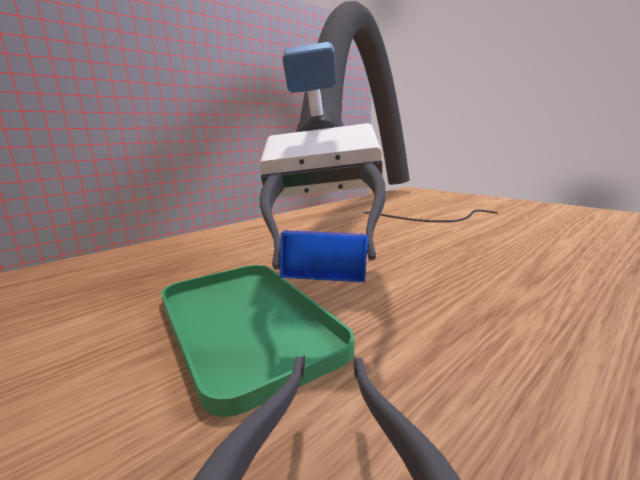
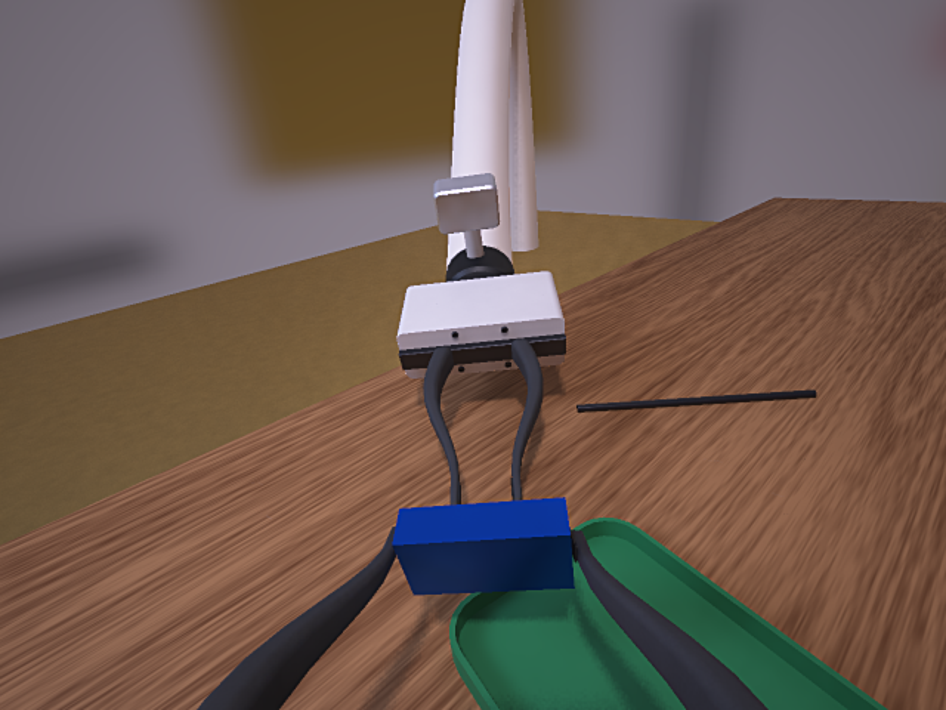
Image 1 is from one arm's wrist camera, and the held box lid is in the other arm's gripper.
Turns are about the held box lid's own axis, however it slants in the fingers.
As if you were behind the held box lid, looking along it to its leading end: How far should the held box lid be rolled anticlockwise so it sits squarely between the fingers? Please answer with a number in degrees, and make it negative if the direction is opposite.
-9
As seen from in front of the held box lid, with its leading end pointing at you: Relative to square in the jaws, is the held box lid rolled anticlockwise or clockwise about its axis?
clockwise
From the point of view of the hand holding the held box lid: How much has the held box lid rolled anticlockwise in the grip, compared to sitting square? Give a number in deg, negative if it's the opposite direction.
9
